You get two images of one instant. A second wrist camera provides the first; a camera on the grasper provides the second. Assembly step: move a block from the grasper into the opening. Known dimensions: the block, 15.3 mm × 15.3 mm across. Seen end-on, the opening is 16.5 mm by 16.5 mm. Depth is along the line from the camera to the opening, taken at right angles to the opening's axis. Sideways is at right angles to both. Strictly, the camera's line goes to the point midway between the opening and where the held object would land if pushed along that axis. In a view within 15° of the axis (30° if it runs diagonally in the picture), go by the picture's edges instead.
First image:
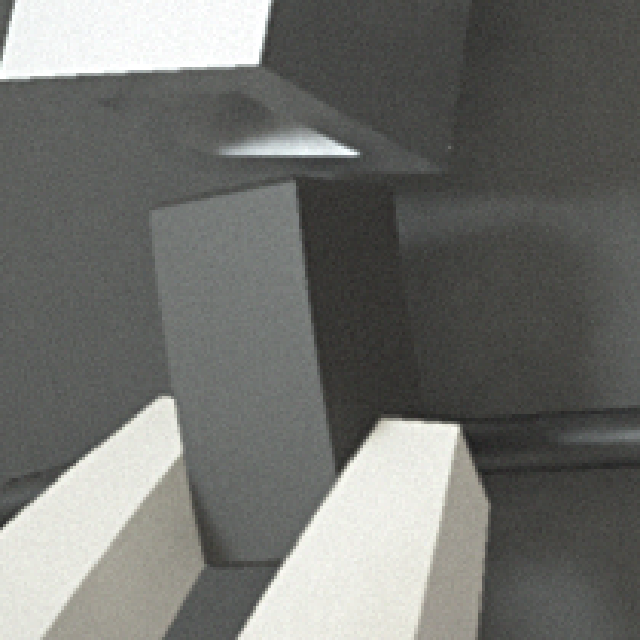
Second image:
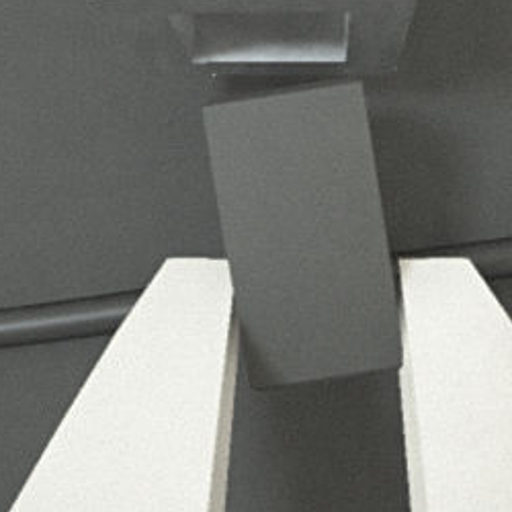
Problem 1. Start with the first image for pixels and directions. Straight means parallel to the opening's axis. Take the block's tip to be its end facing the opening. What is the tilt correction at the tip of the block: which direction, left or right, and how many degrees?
Right, 14°

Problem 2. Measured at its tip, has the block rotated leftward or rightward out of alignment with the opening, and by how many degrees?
Leftward, 14°

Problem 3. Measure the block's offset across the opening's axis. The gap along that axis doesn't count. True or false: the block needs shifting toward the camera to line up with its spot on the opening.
True

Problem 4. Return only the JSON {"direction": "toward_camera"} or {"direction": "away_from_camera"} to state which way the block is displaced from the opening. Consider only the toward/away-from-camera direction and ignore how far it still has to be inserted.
{"direction": "away_from_camera"}

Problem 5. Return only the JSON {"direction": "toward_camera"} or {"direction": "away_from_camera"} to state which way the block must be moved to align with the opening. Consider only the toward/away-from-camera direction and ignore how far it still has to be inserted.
{"direction": "toward_camera"}

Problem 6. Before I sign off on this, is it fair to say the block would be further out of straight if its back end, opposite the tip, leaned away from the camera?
Yes

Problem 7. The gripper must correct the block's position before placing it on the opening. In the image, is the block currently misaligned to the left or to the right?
To the right

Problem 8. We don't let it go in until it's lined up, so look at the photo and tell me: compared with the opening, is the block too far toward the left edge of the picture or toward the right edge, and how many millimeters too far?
Toward the right edge, 4.9 mm

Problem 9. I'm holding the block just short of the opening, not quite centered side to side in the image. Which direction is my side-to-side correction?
Leftward.
